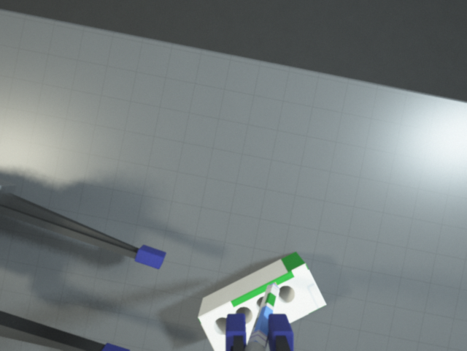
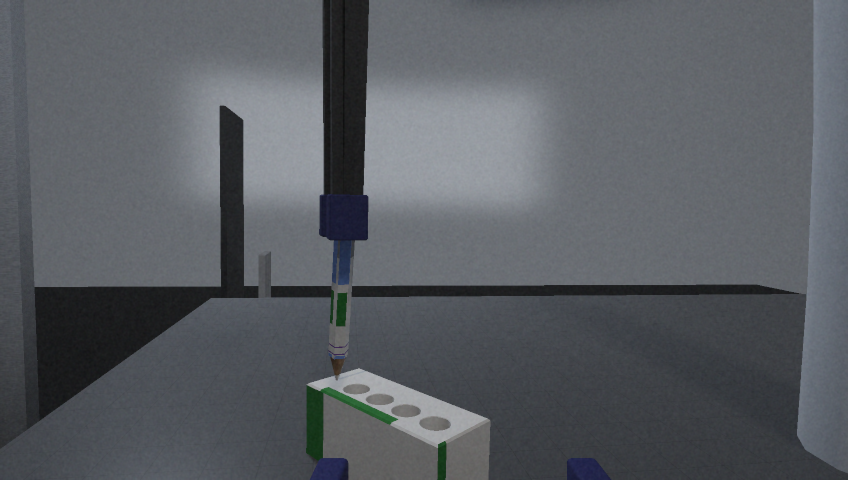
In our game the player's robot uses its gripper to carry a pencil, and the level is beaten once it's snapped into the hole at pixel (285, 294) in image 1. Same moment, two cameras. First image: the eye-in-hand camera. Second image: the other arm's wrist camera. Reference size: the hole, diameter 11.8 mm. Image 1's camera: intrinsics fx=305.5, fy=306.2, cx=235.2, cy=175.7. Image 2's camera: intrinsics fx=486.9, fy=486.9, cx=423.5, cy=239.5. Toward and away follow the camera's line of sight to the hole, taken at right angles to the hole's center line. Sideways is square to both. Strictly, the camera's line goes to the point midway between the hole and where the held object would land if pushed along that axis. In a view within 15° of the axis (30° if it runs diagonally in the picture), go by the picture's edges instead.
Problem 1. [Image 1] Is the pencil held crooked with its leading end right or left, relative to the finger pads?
Right
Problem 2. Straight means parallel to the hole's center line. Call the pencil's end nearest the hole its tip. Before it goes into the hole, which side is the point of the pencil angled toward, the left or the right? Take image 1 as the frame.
It's angled toward the right.
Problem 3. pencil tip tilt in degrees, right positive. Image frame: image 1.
12
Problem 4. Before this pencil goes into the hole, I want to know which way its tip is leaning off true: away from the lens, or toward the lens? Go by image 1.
Away from the lens
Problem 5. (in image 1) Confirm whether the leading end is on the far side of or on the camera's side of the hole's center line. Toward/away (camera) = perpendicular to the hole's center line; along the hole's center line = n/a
Camera's side
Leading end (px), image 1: (275, 282)
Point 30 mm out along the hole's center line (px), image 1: (294, 315)
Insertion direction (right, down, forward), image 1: [0.00, 0.00, 1.00]
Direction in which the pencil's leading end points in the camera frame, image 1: [0.22, 0.00, 0.97]
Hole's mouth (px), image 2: (356, 388)
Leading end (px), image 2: (336, 380)
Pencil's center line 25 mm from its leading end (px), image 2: (339, 326)
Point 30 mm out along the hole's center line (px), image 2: (357, 322)
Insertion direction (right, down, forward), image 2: [-0.02, 1.00, 0.08]
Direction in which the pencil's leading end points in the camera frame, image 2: [-0.10, 0.95, 0.28]
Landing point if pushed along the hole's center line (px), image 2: (336, 398)
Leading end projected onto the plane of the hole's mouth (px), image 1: (273, 278)
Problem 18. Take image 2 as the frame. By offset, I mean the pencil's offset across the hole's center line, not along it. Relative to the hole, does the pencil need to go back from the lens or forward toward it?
Back from the lens, 10.1 mm.
